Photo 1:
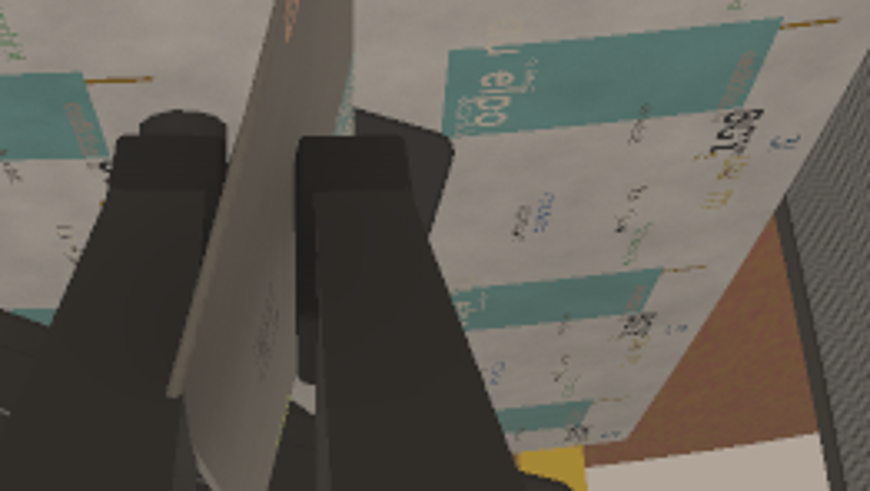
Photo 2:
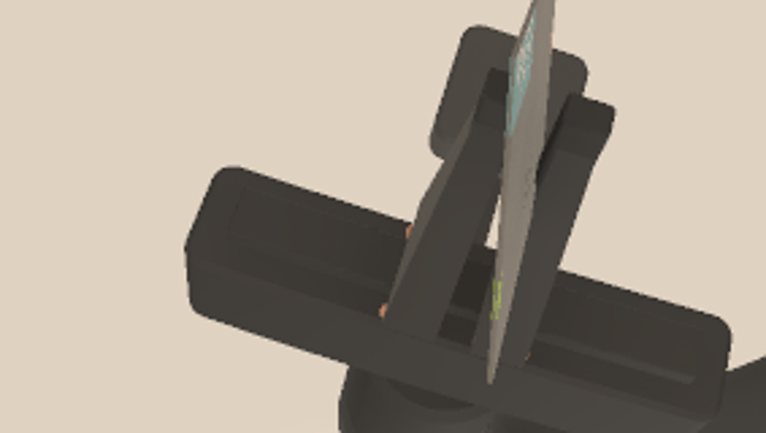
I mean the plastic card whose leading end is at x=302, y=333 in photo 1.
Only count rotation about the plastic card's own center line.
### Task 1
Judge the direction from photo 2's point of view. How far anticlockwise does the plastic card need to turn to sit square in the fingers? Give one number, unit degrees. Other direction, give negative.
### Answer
-13
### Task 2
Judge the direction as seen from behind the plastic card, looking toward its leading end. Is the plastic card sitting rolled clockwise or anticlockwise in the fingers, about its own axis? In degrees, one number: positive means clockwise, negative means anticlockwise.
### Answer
13
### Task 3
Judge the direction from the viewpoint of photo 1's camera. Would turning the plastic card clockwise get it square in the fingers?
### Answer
no
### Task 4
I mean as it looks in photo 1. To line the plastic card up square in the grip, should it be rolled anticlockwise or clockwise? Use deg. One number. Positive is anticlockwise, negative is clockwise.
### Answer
13
